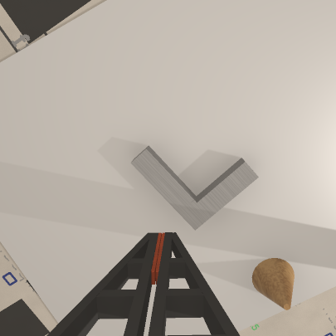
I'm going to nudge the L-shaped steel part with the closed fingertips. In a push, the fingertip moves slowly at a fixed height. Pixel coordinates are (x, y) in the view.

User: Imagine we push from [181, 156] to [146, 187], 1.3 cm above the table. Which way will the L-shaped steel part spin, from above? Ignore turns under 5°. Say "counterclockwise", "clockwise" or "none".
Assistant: counterclockwise
